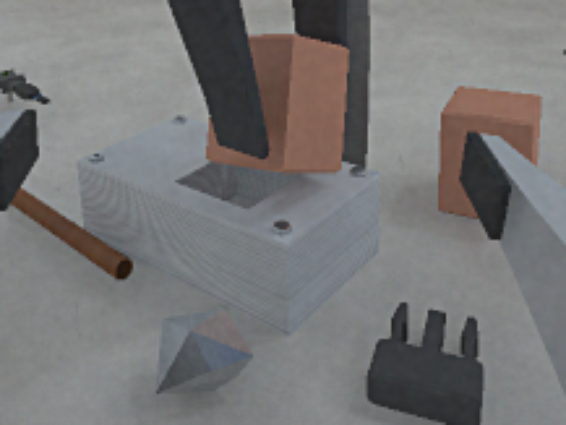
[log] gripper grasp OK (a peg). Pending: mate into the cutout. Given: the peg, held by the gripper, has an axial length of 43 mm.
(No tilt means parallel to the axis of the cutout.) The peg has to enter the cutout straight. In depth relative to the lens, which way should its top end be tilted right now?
Toward the lens
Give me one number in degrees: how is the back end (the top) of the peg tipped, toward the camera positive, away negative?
-22°
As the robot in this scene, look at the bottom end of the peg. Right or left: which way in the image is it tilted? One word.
left
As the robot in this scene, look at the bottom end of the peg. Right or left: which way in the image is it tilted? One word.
left
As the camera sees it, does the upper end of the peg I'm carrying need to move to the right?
No
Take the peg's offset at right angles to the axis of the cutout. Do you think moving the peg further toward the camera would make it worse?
Yes
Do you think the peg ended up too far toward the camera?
Yes
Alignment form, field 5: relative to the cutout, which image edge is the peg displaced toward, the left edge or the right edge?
Right edge
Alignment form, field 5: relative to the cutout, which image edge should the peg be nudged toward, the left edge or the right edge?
Left edge
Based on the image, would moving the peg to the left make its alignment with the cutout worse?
No
